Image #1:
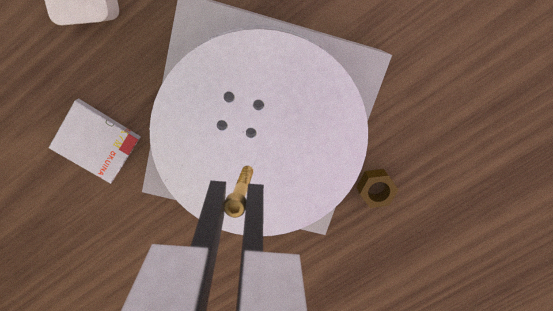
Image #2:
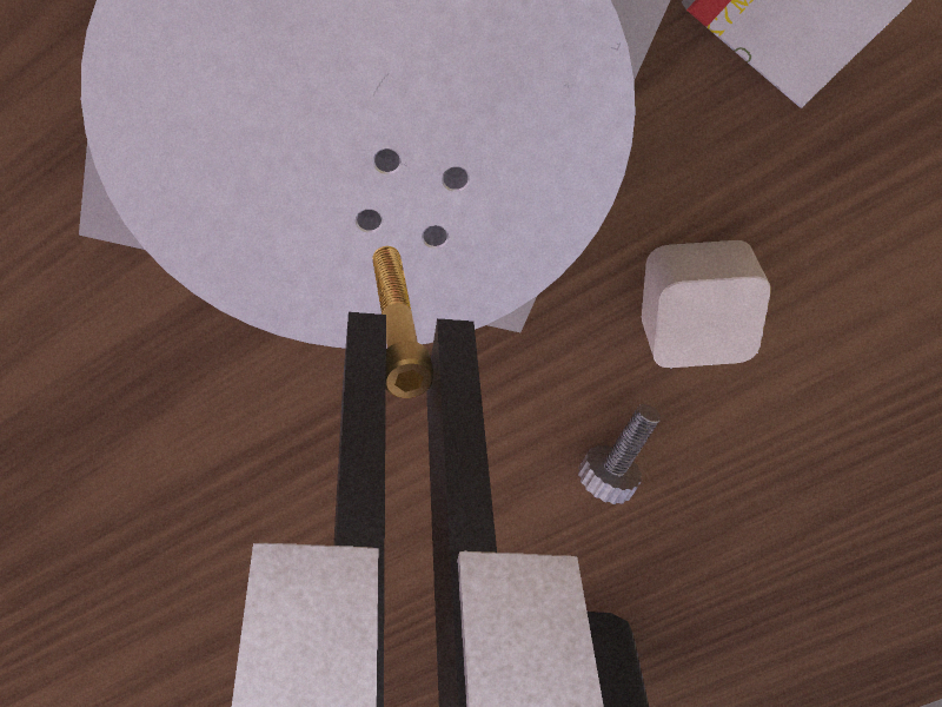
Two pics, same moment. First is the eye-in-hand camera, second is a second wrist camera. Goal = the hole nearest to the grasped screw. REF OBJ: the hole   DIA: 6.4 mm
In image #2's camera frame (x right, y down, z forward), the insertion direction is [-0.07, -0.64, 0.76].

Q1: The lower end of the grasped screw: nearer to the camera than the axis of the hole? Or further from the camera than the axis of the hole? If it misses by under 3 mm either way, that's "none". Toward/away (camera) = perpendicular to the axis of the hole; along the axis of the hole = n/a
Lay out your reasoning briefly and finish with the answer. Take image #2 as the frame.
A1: Image #2: tip at (386, 257), hole at (387, 161)
Image #1: tip at (247, 170), hole at (250, 133)
Let g be the gap along the axis, d the offset away from image #2's camera, and s the offset to the right in image #2
s ≈ -0.1 mm
In image #2 it looks 19.6 mm out along the axis: 0.48 g + 0.88 d = 19.6
In image #1 it looks 18.8 mm out along the axis: 0.31 g - 0.94 d + 0.1 s = 18.8
Solving: g = 48.3 mm, d = -4.1 mm
So: Nearer
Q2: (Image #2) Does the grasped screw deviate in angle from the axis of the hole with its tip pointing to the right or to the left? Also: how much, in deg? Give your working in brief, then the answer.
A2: Tip at (386, 257)
30 mm back along its center line: (402, 346)
If it were straight, that would be at (385, 347)
The difference has a component of 16.9 px to the right
At about 5.39 px/mm, that's 16.9 / 5.39 = 3.1 mm
Its tail end leans asin(3.1 / 30) = 6° that way, so its tip points to the left
So: 6° left
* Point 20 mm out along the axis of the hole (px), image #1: (249, 144)
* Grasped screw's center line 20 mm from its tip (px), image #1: (241, 187)
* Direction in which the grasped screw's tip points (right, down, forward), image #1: [0.08, -0.36, 0.93]
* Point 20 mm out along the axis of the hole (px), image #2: (387, 203)
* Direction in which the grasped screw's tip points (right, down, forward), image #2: [-0.17, -0.63, 0.75]
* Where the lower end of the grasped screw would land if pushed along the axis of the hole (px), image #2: (386, 147)
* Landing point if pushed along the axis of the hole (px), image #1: (250, 139)
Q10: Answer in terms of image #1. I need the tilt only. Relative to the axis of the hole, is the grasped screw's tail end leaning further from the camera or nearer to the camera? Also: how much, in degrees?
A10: 1° further
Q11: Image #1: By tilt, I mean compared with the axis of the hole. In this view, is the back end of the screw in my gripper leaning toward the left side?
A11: Yes
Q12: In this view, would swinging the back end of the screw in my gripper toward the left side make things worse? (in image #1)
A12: Yes
